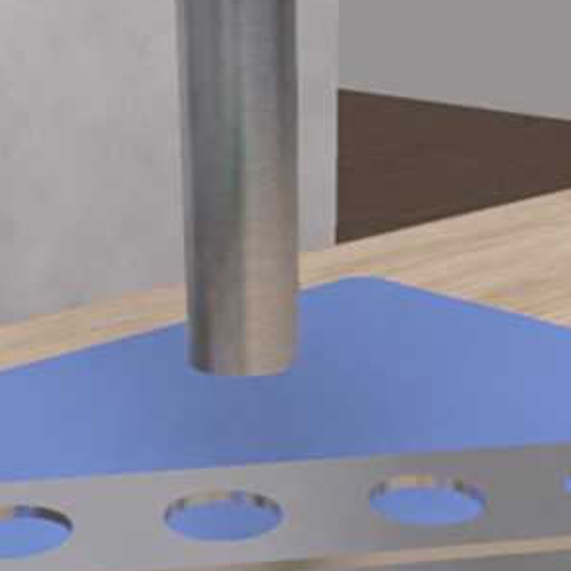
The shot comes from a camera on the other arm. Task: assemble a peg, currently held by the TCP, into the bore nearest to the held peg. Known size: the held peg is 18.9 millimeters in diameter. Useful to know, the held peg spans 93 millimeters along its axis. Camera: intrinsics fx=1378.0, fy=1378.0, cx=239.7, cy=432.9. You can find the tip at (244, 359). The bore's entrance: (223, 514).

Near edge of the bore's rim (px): (223, 541)
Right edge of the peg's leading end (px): (299, 358)
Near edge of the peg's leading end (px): (244, 376)
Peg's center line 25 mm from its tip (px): (240, 212)
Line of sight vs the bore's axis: 64.8 deg
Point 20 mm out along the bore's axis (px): (221, 407)
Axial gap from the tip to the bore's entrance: 27.3 mm
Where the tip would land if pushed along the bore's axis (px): (245, 506)
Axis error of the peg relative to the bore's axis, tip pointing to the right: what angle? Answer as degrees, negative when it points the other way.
0.6
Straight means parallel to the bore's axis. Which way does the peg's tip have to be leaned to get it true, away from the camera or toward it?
Away
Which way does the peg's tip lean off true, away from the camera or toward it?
Toward
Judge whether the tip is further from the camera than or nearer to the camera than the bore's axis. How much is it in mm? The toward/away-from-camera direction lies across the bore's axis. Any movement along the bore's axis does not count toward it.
3.2 mm further
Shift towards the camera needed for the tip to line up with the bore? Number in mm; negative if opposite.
3.2
